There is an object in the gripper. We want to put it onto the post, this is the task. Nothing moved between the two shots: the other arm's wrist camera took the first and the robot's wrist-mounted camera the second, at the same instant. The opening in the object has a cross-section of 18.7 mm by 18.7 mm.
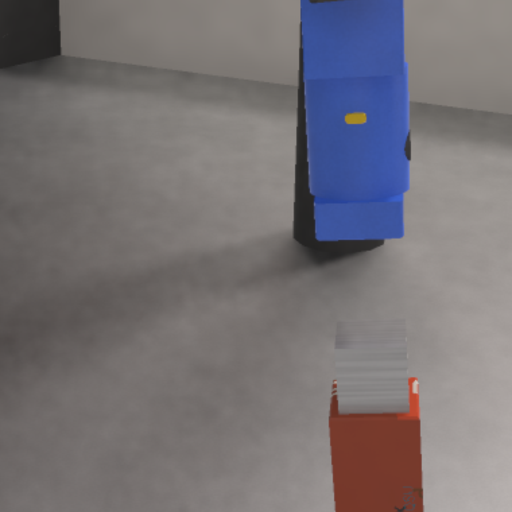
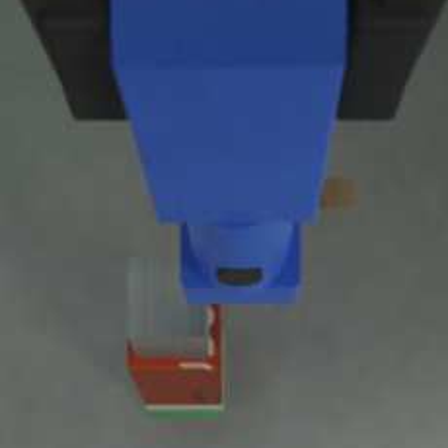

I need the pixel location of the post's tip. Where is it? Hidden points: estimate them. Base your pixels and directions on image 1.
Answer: (370,333)

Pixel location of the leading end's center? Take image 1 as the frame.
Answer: (360,224)

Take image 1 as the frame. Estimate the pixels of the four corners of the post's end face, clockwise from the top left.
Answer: (337,320), (405,318), (406,347), (334,349)

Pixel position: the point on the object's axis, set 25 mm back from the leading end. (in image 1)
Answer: (357,135)

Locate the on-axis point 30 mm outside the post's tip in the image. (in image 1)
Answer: (364,226)

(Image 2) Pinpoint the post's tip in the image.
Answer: (167,296)

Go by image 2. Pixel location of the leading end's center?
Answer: (241,246)

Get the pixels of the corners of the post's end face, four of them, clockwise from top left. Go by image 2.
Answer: (127,257), (206,257), (206,336), (127,336)

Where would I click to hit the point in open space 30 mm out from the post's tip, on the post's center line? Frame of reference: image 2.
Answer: (154,245)

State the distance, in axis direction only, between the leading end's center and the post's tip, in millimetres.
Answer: 24.7

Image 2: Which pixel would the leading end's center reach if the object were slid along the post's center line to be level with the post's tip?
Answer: (240,289)

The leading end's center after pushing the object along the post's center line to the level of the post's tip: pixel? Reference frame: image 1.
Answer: (365,308)

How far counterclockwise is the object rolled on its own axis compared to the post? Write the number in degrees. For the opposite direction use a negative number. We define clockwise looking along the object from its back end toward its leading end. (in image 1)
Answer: 0

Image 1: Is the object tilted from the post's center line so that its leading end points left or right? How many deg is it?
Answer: 1° left

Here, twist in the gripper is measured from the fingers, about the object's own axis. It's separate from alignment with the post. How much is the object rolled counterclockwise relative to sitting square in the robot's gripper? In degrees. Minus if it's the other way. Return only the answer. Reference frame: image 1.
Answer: 0

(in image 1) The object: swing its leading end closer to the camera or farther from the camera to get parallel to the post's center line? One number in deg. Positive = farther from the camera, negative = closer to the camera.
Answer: -1

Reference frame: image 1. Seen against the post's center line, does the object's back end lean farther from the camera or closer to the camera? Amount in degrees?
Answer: 1° closer

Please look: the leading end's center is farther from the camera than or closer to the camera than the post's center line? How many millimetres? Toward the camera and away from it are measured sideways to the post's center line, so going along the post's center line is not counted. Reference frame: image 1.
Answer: 17.1 mm farther

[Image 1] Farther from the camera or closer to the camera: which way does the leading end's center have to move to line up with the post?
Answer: Closer

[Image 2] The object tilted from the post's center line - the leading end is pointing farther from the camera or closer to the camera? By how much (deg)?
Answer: 1° farther

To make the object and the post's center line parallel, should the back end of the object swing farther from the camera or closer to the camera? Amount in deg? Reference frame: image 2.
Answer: 1° farther
